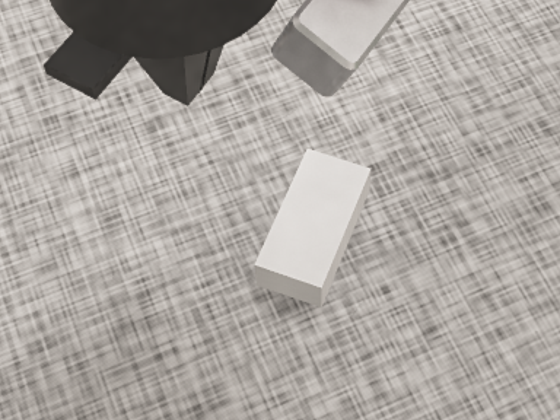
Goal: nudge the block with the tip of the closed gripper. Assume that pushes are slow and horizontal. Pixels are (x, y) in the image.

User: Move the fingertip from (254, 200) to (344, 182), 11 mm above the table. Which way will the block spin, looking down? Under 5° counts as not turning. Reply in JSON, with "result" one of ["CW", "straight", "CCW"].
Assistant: {"result": "CW"}
